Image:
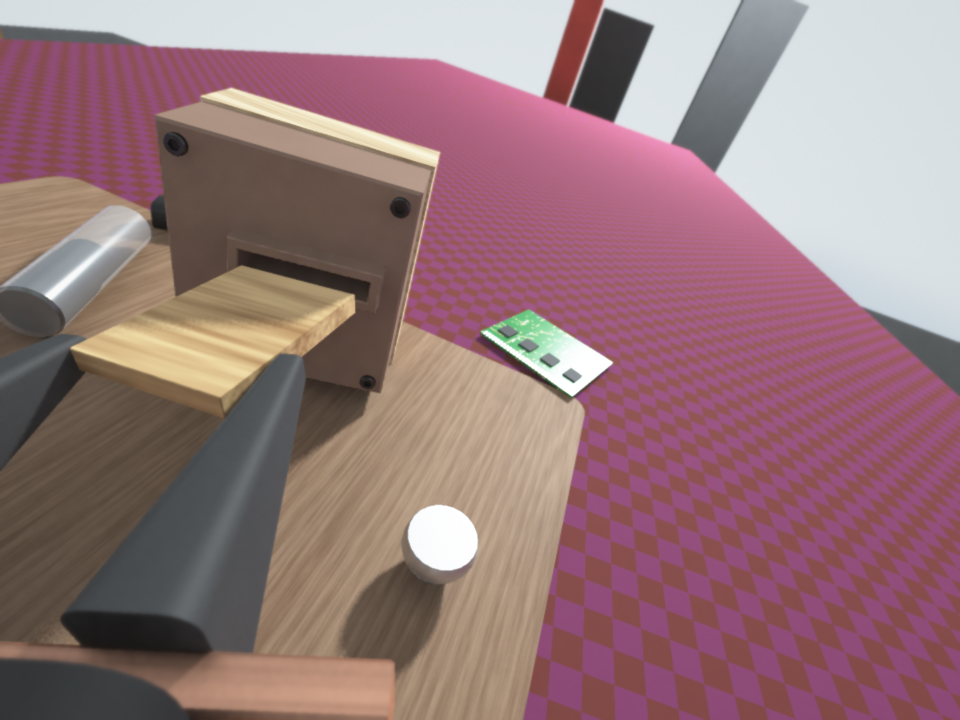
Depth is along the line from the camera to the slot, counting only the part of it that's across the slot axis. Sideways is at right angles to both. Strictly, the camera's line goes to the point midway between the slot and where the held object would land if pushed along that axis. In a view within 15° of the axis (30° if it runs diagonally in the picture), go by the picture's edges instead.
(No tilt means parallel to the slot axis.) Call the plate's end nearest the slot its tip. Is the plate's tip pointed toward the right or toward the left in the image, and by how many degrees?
Toward the right, 15.5°
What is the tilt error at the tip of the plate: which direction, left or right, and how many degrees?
Right, 15.5°
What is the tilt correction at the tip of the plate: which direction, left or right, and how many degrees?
Left, 15.5°
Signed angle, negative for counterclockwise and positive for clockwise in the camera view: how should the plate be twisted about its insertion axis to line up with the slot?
9.9°
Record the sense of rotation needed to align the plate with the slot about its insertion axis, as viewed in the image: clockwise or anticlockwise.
clockwise
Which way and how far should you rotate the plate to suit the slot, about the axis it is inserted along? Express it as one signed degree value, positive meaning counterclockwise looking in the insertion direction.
-9.9°
